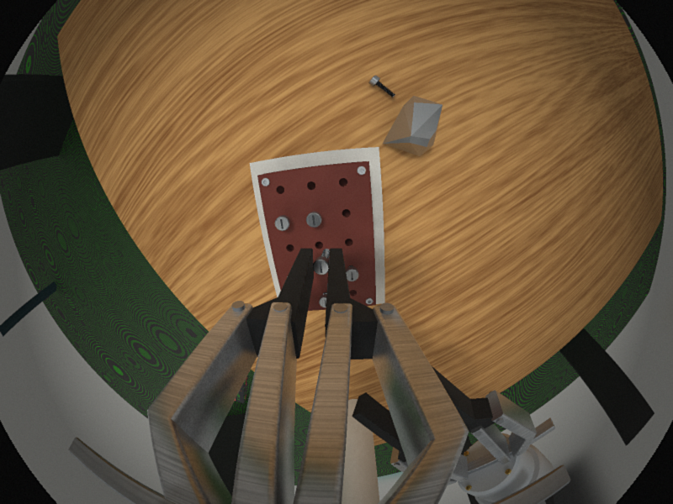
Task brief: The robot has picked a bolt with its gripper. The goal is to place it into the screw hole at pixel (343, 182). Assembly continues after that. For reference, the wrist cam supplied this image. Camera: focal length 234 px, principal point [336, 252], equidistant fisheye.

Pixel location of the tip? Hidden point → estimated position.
[326, 252]

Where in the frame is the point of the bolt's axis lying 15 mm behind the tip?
[322, 261]

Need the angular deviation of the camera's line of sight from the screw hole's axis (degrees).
6

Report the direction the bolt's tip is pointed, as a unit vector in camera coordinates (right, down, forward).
[0.11, -0.38, 0.92]

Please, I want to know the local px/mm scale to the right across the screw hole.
1.6

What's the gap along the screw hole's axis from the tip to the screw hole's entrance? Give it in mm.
Can't tell exactly from nearly end-on: roughly 0 to 16 mm. A look from the side would help.

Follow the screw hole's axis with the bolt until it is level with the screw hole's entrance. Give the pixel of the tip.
[327, 245]

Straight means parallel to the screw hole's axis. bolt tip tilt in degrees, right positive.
6

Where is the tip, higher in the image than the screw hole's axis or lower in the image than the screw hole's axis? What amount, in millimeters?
43.1 mm lower

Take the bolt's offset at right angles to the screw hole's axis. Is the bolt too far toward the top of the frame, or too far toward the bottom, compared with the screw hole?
Too far toward the bottom

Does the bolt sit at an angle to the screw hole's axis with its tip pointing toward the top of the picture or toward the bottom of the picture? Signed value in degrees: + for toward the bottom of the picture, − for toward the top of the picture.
0
